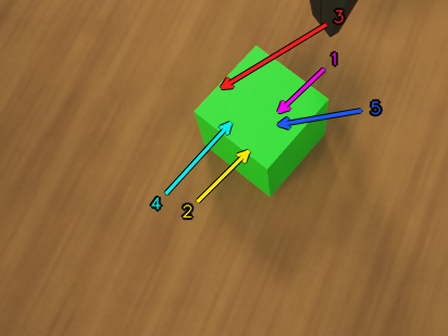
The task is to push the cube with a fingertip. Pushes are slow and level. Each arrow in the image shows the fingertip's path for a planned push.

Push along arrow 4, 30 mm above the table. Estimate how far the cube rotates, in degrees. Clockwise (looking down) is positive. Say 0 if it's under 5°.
17
